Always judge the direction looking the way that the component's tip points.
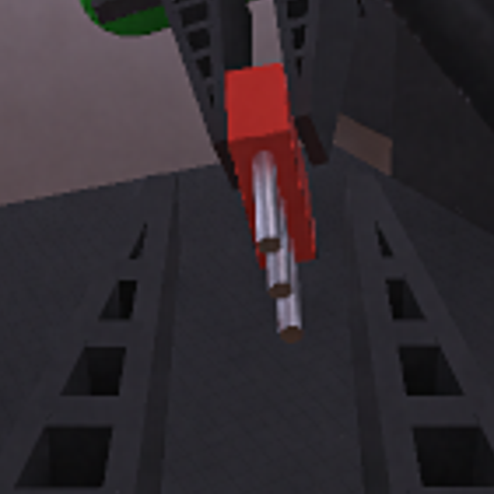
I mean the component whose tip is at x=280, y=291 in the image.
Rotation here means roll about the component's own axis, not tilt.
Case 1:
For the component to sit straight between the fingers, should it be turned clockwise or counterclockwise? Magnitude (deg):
clockwise, 9°
